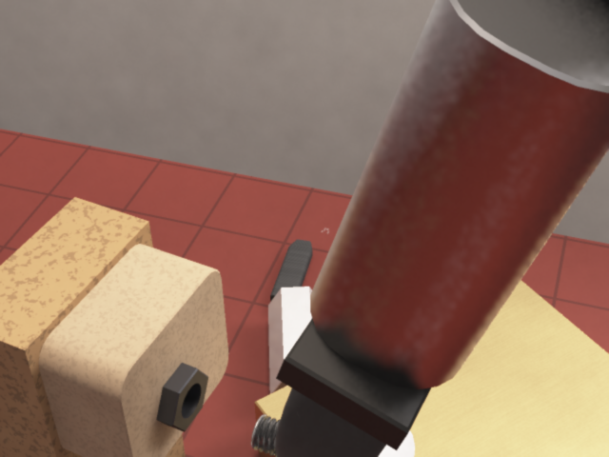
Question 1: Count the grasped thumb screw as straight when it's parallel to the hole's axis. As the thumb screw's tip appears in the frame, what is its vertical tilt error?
Tip tilted down
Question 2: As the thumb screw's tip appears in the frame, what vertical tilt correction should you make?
Tip tilted up
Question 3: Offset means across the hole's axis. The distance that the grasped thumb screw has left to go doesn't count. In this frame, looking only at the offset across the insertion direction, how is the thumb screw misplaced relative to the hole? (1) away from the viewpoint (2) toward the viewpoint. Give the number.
2
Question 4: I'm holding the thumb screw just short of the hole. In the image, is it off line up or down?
down
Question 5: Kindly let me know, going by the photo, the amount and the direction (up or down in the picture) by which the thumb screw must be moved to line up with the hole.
Up, 1.0 mm
